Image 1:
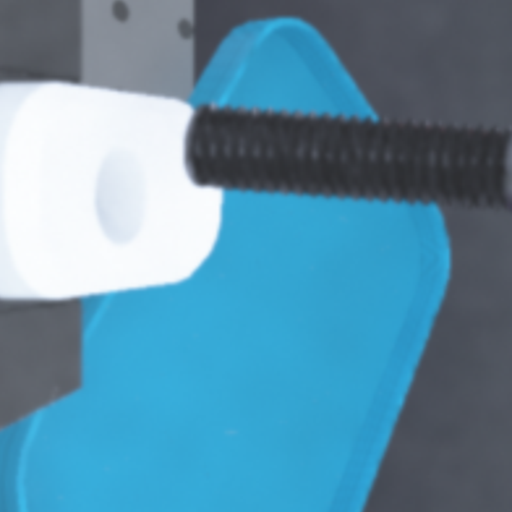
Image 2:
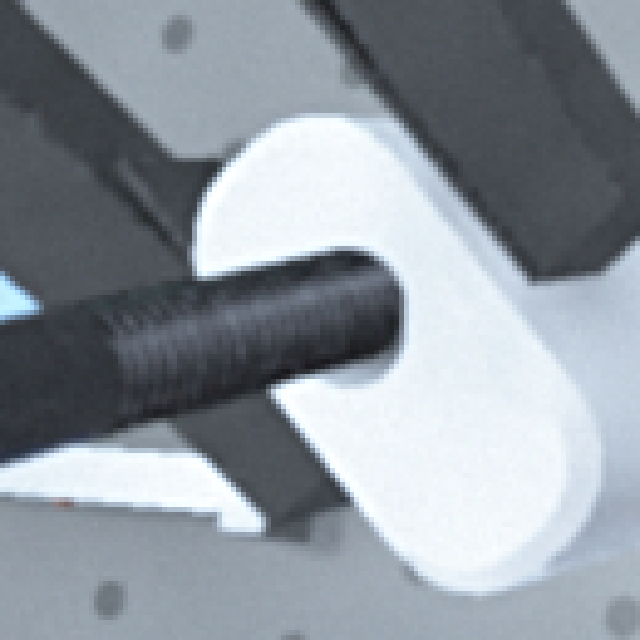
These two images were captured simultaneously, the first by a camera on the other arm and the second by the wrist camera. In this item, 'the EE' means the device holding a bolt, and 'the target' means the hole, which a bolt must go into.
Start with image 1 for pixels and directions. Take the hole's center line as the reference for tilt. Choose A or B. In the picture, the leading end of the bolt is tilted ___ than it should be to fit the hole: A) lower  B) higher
B
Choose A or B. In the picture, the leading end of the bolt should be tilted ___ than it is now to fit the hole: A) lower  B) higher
A
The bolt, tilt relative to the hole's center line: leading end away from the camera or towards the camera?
towards
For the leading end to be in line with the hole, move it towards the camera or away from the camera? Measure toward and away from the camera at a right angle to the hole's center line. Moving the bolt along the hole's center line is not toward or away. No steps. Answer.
towards
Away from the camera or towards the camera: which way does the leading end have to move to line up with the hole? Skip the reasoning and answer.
towards
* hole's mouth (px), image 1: [121, 196]
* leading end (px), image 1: [199, 145]
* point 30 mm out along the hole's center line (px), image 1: [452, 196]
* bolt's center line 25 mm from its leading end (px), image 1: [475, 167]
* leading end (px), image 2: [356, 303]
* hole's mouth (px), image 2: [347, 323]
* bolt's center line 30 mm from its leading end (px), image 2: [47, 380]
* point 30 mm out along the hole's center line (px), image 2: [57, 350]
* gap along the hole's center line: 6 mm
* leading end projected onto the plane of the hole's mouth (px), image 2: [406, 299]
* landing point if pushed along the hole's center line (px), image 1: [131, 145]
